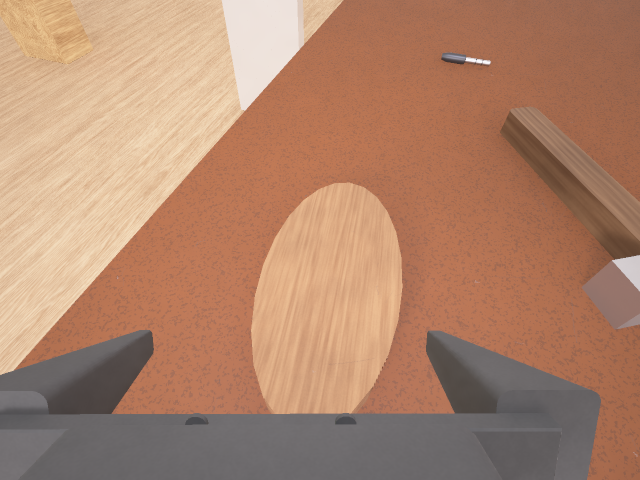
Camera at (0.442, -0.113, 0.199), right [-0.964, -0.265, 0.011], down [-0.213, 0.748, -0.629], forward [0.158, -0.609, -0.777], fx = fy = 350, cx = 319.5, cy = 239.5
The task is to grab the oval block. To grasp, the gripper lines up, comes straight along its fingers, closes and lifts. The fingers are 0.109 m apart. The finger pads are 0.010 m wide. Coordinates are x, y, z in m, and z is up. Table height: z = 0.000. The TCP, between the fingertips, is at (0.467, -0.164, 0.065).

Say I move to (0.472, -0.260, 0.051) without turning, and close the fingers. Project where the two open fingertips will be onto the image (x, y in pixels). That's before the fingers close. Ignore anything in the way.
(242, 201) and (424, 202)

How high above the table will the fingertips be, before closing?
0.051 m

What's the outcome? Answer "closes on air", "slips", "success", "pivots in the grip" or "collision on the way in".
closes on air

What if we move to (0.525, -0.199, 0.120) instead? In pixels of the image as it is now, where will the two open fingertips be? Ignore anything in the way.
(6, 149) and (309, 151)

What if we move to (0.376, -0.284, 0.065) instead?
(412, 187) and (604, 188)
